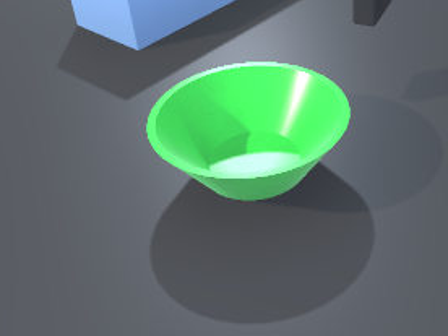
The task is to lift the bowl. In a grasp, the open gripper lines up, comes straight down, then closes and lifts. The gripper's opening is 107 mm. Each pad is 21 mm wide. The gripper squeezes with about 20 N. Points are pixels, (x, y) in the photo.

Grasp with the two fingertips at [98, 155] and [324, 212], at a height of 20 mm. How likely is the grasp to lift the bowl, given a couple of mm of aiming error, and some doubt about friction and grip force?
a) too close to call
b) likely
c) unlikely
a
